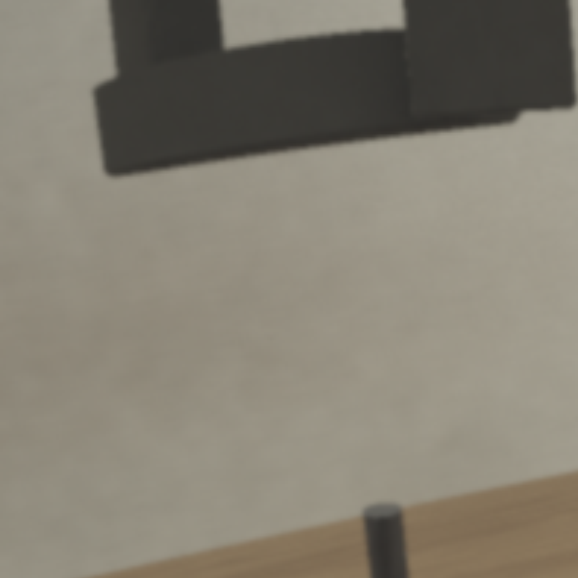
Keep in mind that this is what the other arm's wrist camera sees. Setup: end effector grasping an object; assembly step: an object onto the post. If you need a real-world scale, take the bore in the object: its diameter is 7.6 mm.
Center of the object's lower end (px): (312, 146)
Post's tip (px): (382, 509)
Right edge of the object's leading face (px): (518, 123)
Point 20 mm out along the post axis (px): (366, 368)
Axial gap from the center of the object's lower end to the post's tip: 0.050 m
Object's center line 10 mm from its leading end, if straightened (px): (304, 67)
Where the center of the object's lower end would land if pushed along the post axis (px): (354, 520)
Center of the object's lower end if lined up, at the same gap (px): (343, 142)
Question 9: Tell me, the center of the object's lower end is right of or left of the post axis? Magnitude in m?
0.004 m left
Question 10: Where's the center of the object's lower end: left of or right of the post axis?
Left
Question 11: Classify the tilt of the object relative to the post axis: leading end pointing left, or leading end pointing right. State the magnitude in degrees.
1° right
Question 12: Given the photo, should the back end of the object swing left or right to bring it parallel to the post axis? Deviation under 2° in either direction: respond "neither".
neither
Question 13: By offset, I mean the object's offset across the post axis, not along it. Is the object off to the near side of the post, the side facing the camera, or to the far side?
near
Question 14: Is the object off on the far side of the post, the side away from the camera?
No
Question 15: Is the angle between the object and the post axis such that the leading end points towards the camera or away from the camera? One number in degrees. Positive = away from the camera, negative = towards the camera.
-2
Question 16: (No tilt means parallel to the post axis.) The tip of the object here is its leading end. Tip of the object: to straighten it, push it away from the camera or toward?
Away
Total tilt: 2°
